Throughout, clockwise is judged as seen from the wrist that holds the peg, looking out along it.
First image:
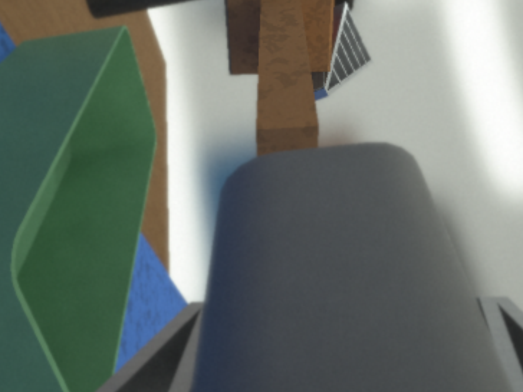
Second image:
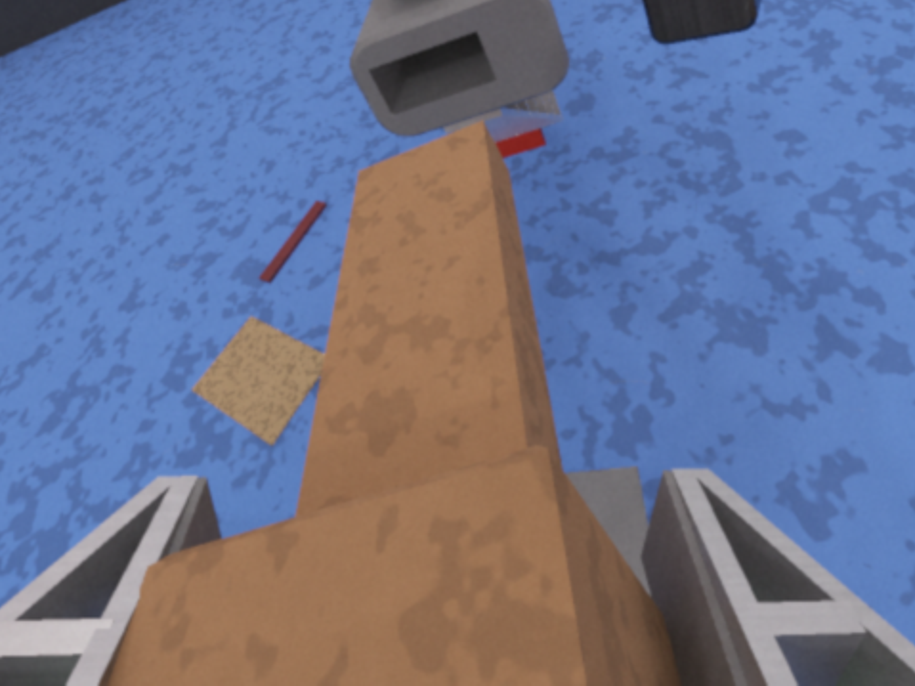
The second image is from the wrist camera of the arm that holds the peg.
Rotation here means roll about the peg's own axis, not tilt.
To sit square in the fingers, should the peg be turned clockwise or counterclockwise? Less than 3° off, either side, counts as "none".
clockwise
